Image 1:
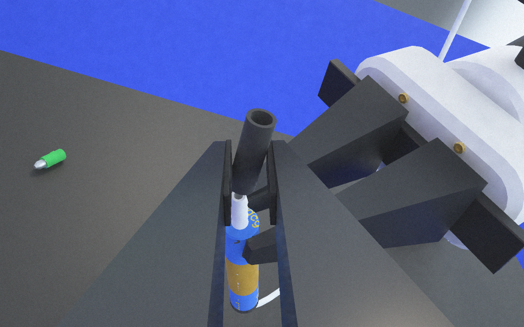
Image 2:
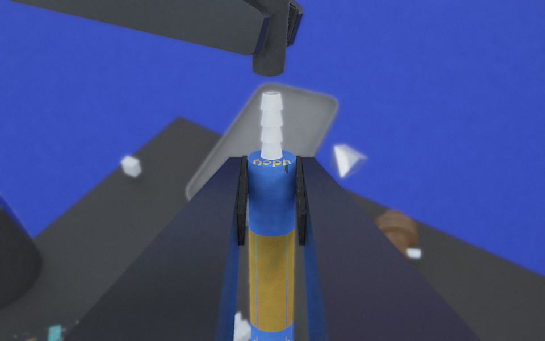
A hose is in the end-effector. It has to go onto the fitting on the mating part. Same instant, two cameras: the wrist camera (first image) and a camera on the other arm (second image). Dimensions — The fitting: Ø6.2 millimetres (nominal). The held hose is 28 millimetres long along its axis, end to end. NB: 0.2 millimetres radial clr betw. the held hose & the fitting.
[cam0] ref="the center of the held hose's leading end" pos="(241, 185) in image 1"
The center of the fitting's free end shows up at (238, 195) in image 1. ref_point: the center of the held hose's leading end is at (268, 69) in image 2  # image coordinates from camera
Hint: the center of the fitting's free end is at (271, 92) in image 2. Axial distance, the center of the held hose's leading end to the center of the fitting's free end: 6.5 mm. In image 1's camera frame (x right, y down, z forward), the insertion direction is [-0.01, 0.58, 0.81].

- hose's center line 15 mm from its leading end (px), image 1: (251, 151)
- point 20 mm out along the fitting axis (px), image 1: (236, 159)
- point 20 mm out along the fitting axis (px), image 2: (271, 16)
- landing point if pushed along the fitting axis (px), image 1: (241, 196)

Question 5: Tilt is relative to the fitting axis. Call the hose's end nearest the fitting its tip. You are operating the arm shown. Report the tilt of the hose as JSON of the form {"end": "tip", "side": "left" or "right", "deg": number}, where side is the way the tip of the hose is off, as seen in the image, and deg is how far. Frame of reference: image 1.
{"end": "tip", "side": "left", "deg": 13.9}

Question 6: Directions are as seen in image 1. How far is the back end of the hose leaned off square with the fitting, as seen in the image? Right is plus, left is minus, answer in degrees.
13.9°

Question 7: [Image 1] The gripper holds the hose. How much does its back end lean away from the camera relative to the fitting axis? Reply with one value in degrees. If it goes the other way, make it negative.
+11.2

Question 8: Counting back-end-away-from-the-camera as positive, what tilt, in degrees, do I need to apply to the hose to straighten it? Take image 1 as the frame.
-11.2 degrees

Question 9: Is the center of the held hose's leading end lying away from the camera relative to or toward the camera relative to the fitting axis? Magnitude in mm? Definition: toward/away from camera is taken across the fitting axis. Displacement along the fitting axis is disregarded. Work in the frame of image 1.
toward, 0.4 mm
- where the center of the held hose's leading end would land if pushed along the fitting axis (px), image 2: (268, 93)
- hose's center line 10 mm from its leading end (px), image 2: (269, 33)
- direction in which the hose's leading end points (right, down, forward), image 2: [-0.05, 0.78, 0.62]
